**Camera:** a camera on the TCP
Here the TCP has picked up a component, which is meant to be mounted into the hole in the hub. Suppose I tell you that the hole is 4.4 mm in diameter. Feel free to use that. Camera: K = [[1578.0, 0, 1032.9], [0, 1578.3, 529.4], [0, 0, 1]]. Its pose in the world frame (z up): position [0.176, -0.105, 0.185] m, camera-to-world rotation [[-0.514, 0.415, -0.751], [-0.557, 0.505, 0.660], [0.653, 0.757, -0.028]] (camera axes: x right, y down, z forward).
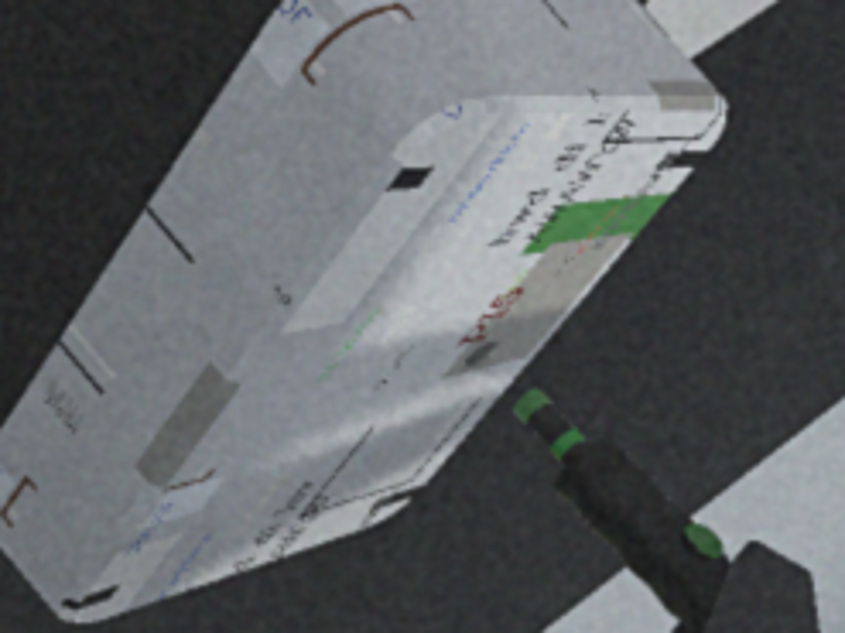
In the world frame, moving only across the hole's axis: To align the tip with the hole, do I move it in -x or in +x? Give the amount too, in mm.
-x, 2 mm

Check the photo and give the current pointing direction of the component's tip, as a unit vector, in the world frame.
[0.01, 0.05, -1.00]

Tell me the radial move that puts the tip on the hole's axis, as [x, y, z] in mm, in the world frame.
[-2.5, 4.1, 0.0]

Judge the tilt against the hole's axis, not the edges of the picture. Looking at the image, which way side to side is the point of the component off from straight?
Left

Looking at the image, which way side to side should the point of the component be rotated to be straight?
Right

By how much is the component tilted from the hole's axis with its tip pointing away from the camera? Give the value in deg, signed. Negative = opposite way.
1.9

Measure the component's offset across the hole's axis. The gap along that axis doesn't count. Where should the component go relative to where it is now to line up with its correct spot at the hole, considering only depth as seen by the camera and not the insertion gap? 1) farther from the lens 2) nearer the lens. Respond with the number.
1
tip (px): [526, 400]
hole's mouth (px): [480, 354]
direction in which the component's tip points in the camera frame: [-0.69, -0.72, 0.05]
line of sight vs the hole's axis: 71.3°
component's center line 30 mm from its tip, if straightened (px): [693, 596]
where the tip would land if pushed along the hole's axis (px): [475, 341]
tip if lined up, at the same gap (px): [530, 412]
